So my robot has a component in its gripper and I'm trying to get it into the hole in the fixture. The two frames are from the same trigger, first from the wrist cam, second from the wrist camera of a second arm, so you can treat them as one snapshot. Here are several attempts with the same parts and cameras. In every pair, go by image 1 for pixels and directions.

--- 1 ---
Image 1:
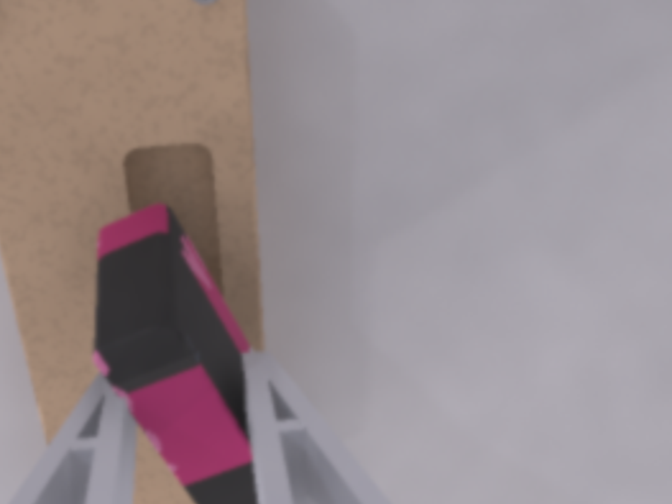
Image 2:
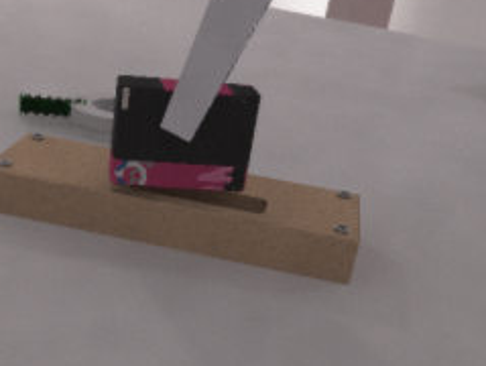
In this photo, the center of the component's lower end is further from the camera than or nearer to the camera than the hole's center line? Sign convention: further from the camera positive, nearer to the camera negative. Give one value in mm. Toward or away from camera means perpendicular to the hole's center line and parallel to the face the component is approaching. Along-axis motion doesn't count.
7.4
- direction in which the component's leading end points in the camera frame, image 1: [-0.07, -0.68, 0.73]

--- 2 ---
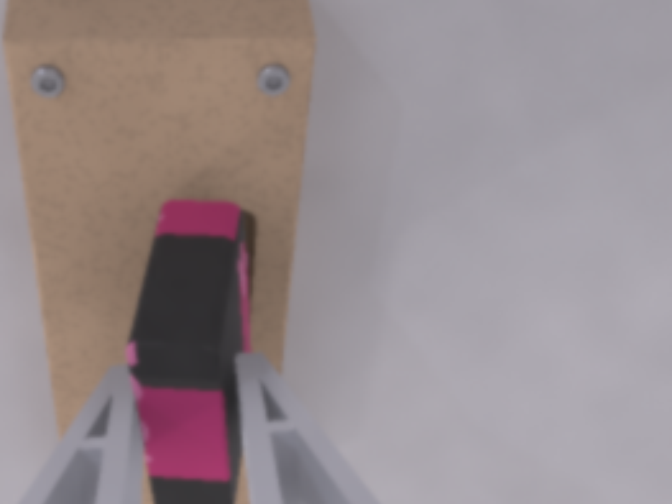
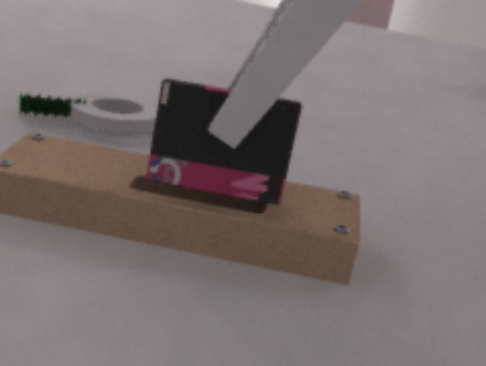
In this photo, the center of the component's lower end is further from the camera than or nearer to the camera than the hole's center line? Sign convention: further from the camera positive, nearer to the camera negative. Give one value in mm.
-4.3
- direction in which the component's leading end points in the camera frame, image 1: [0.12, -0.76, 0.64]

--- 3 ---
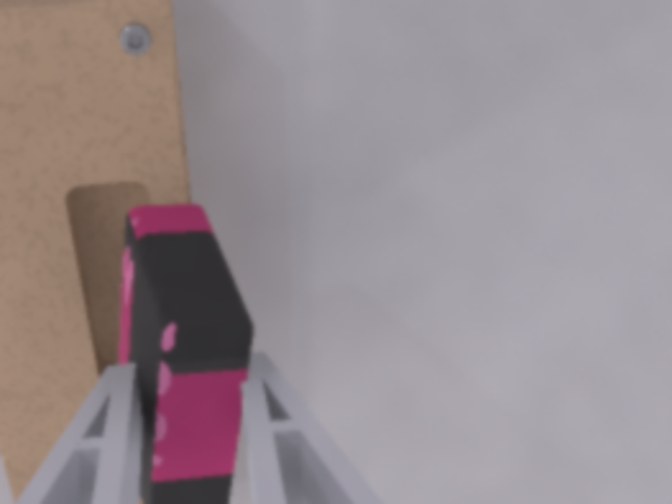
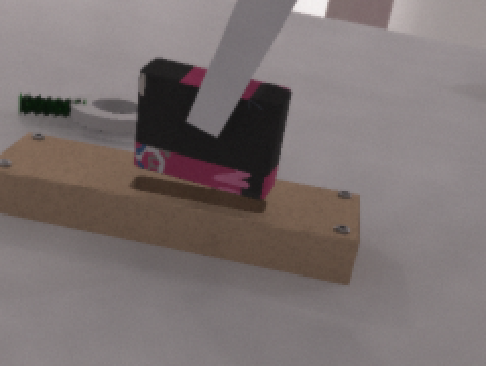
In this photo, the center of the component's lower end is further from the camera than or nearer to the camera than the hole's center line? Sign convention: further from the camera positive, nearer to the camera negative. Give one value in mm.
-2.0
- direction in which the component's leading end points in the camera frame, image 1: [-0.24, -0.66, 0.71]

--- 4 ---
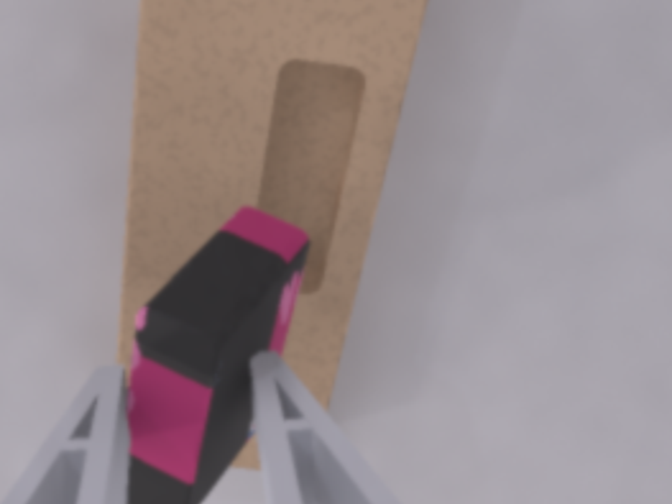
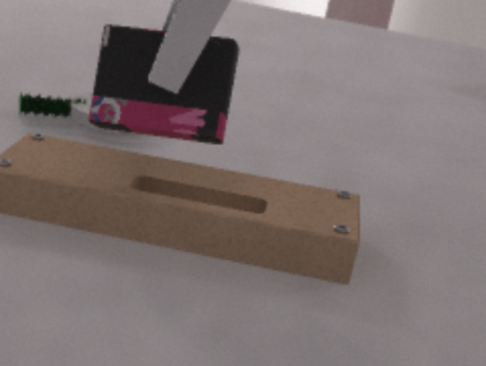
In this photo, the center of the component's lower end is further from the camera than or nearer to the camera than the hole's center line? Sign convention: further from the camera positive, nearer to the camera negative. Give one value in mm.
16.2
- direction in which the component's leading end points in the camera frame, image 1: [0.46, -0.59, 0.67]
